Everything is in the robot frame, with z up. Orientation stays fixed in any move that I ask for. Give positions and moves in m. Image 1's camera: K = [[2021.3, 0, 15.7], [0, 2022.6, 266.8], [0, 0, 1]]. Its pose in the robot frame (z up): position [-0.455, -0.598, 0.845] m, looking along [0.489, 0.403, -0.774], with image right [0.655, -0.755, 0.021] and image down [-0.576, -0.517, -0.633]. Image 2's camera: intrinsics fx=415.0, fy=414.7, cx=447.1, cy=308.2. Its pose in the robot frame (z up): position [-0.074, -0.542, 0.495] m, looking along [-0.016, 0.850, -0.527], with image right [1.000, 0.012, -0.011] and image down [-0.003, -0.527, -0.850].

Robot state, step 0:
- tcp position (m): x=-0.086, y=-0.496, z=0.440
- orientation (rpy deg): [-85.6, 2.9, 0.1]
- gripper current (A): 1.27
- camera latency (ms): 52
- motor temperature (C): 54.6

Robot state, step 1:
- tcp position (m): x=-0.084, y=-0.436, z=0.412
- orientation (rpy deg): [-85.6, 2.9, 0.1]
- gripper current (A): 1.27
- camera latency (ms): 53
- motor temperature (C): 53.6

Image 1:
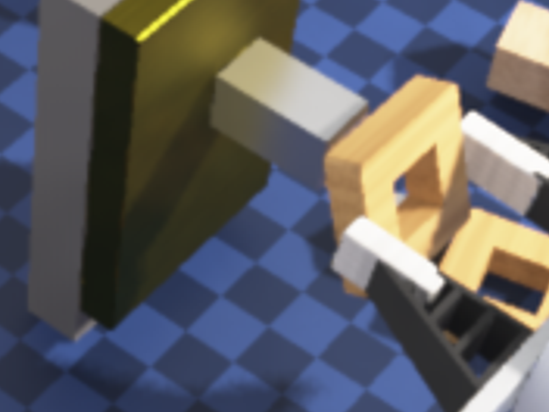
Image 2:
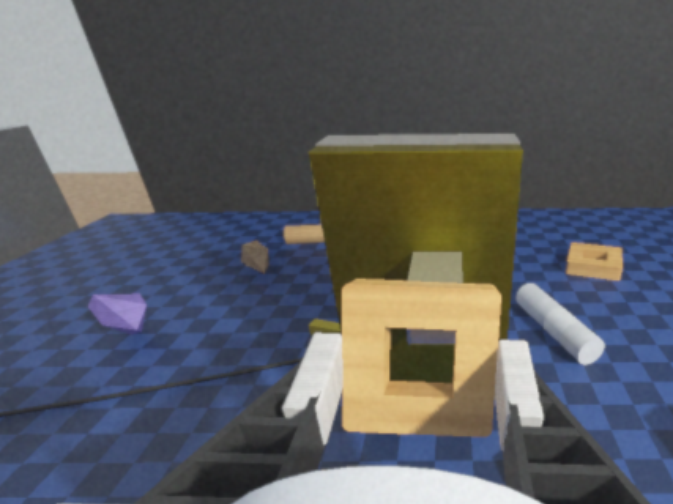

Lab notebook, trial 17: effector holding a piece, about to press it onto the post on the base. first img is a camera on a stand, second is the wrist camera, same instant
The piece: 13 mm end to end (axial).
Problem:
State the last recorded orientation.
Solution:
[-85.6, 2.9, 0.1]

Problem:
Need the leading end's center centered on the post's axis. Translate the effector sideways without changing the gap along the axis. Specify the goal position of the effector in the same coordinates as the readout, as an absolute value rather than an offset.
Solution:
x=-0.080, y=-0.436, z=0.413
